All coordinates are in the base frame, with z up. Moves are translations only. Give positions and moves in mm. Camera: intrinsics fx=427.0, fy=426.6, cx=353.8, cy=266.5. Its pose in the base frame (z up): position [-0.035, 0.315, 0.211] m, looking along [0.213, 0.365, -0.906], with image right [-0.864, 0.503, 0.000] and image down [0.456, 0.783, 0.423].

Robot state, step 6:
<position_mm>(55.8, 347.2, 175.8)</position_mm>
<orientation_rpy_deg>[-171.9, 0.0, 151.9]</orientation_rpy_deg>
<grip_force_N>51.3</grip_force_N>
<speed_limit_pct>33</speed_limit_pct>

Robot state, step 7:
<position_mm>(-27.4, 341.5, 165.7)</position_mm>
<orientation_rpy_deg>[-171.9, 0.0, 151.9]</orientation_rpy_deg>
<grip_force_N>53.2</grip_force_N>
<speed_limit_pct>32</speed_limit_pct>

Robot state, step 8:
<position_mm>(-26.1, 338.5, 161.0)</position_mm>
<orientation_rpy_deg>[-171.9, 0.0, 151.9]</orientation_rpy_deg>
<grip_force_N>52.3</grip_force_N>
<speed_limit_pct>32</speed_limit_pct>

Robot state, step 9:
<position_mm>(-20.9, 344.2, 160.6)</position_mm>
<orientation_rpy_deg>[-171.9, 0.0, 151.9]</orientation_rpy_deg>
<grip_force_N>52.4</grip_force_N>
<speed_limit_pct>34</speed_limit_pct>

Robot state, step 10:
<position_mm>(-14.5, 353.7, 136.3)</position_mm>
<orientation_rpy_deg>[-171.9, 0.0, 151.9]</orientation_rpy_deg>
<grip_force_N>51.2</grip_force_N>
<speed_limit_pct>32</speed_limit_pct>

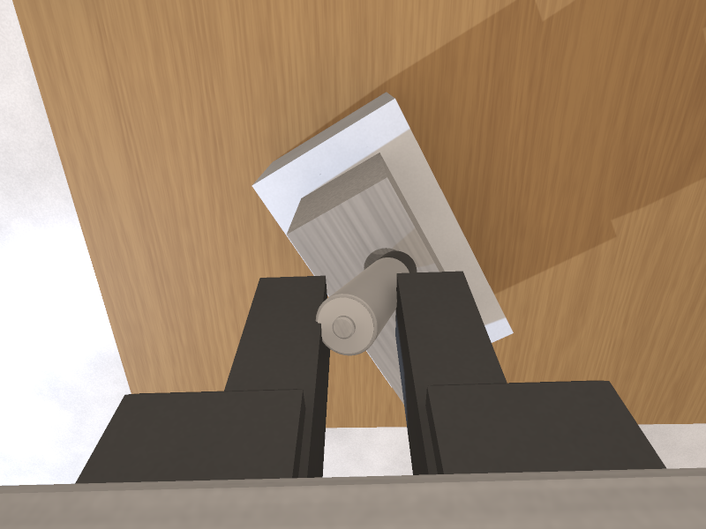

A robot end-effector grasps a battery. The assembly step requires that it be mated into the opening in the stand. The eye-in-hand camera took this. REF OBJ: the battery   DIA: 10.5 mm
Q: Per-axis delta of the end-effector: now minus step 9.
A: (6.4, 9.5, -24.3)
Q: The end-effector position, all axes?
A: (-14.5, 353.7, 136.3)
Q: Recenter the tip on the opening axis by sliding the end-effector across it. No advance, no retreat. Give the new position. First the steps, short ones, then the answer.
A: Now at (-14.5, 353.7, 136.3)
Move by (2.8, -0.5, 0.0)
x: -14.5 + 2.8 = -11.7
y: 353.7 - 0.5 = 353.2
z: 136.3 + 0.0 = 136.3
=> (-11.7, 353.2, 136.3)
